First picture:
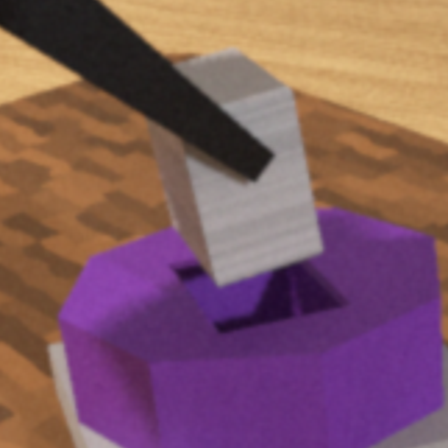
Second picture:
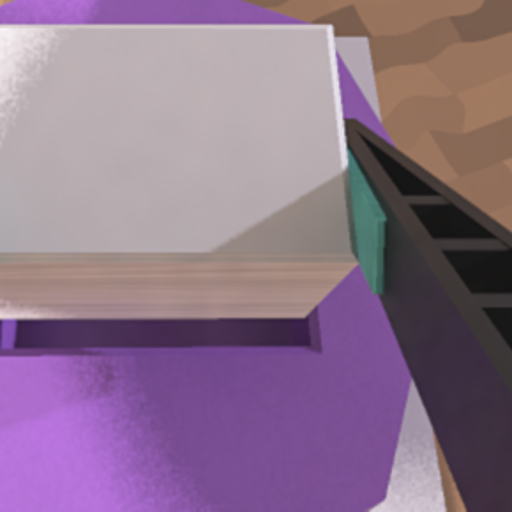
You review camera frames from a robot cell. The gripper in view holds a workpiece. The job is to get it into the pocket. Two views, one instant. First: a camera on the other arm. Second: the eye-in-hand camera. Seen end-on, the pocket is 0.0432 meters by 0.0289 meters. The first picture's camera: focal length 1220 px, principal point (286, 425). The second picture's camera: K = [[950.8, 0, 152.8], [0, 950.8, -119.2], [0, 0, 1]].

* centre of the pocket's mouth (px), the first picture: (254, 283)
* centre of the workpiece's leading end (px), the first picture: (244, 241)
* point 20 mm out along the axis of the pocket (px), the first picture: (246, 201)
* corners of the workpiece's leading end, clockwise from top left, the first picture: (177, 229), (266, 200), (318, 254), (220, 286)
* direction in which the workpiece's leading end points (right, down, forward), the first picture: [0.19, 0.82, 0.54]
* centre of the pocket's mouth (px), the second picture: (152, 237)
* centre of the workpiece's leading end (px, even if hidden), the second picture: (152, 220)
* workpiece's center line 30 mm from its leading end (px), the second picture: (154, 156)
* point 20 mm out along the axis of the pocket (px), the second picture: (150, 185)
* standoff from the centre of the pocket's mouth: 10.8 mm
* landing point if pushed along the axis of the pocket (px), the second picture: (153, 246)
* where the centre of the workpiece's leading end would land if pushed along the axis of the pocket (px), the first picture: (249, 284)
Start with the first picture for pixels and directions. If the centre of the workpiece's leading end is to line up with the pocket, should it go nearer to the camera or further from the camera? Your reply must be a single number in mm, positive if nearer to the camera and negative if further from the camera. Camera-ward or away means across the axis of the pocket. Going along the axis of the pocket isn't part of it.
-0.4
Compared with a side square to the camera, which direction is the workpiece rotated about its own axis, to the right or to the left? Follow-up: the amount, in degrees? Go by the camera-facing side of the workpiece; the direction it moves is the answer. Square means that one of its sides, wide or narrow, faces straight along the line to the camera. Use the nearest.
right, 12°
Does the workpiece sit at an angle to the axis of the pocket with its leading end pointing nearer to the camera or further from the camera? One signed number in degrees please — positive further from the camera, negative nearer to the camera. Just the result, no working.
3
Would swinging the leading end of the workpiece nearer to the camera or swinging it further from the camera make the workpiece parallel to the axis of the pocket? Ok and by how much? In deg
nearer, 3°
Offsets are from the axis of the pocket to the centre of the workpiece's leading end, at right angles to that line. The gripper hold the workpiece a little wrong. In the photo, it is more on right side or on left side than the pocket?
Left side
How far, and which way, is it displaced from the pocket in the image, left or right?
1.2 mm left
